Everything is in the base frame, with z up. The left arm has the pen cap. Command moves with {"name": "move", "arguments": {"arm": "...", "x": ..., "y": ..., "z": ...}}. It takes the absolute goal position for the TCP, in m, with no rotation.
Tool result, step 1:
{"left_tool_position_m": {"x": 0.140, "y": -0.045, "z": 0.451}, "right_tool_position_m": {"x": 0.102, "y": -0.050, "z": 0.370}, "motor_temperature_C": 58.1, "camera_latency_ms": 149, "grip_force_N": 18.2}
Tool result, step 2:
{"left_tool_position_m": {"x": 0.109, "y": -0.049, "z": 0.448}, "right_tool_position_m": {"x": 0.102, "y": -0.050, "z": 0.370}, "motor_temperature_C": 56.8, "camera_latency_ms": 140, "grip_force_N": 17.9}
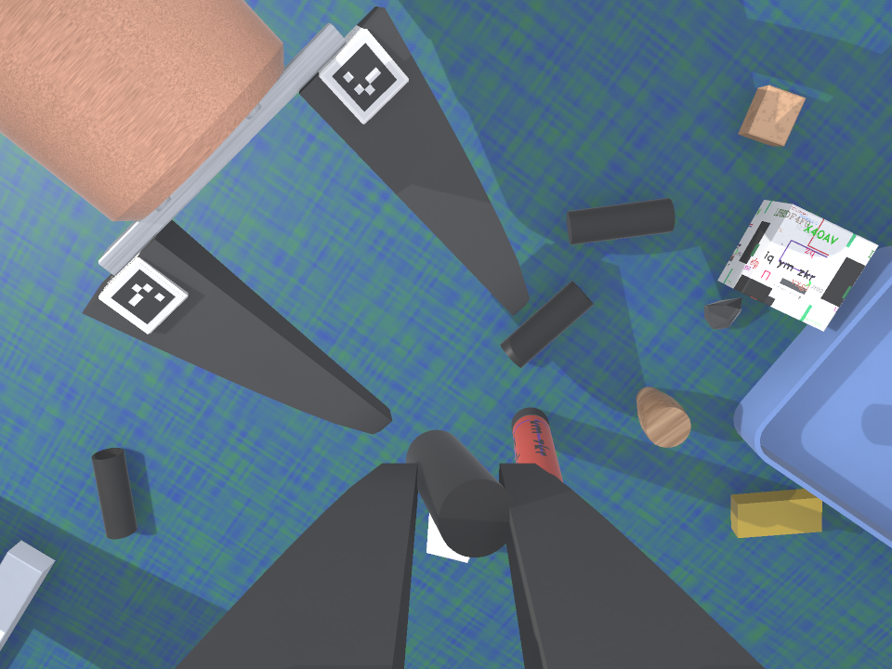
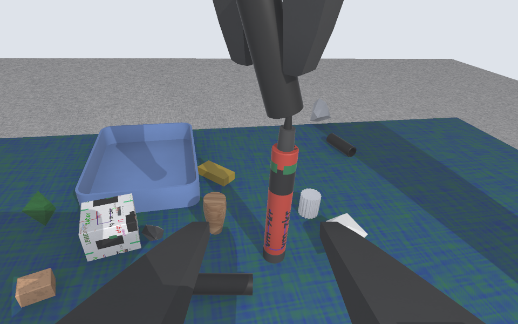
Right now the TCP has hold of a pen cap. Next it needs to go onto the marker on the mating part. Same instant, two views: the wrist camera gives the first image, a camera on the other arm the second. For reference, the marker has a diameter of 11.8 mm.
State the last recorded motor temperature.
56.8 C
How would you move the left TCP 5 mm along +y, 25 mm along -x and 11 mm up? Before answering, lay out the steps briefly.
Now at {"x": 0.109, "y": -0.049, "z": 0.448}
Move by {"x": -0.025, "y": 0.005, "z": 0.011}
x: 0.109 - 0.025 = 0.084
y: -0.049 + 0.005 = -0.044
z: 0.448 + 0.011 = 0.459
Final answer: {"name": "move", "arguments": {"arm": "left", "x": 0.084, "y": -0.044, "z": 0.459}}
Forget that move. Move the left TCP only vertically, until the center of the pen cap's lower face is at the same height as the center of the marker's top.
{"name": "move", "arguments": {"arm": "left", "x": 0.109, "y": -0.049, "z": 0.420}}
